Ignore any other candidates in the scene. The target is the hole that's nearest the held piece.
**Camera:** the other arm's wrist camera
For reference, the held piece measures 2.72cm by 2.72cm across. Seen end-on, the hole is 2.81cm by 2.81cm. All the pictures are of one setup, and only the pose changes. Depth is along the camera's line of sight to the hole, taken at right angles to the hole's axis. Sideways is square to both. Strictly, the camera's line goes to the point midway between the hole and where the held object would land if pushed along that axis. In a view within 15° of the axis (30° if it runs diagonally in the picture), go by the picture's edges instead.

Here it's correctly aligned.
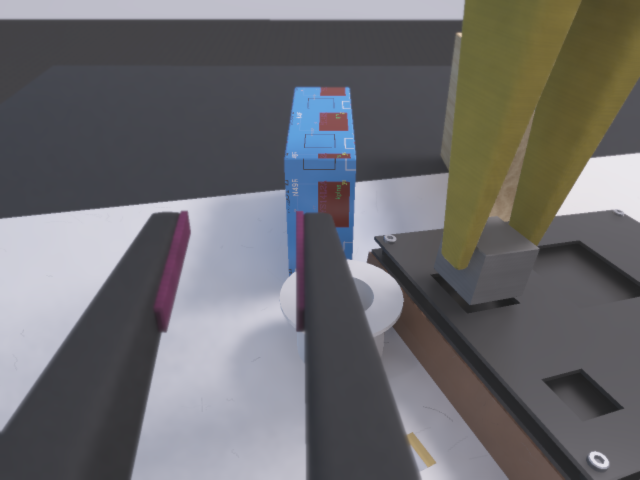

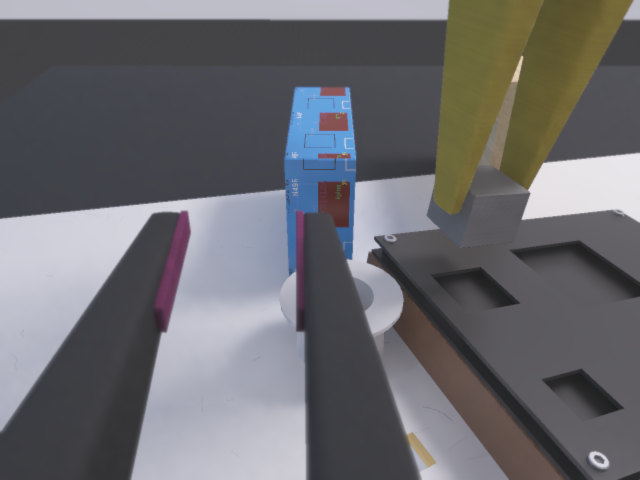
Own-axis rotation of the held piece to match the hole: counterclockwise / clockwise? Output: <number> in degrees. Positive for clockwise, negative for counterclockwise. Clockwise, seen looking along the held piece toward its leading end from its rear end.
-2

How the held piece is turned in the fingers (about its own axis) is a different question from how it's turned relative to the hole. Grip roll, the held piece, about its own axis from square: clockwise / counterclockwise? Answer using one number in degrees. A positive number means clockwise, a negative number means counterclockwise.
+6
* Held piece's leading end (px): [468, 229]
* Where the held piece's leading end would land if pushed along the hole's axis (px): [456, 270]

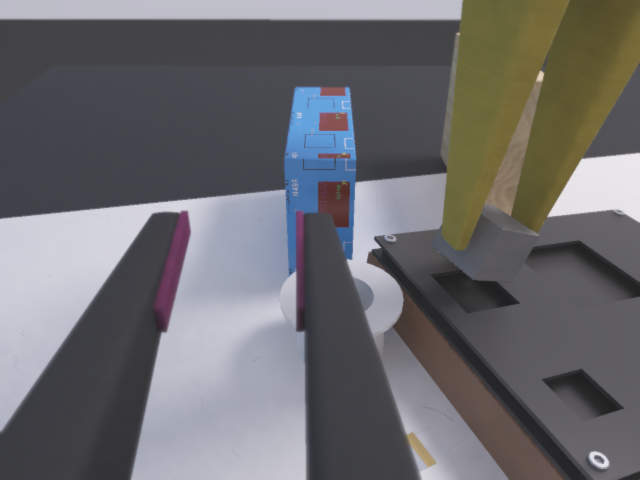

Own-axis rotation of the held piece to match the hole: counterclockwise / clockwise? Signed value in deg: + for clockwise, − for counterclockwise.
+7

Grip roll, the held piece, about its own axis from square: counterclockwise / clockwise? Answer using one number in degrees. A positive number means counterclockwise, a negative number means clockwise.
+7
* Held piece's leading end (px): [470, 264]
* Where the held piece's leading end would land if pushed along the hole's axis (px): [465, 280]
